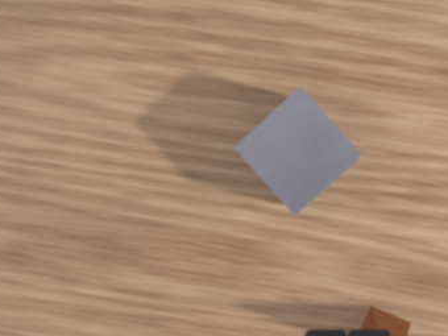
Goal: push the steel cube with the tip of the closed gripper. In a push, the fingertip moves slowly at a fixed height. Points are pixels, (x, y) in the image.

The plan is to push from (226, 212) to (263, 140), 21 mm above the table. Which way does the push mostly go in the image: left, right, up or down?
up

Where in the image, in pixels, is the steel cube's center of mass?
(301, 154)

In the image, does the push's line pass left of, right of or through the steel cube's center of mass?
Left of it

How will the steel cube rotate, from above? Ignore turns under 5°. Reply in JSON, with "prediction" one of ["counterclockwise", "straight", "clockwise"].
{"prediction": "clockwise"}
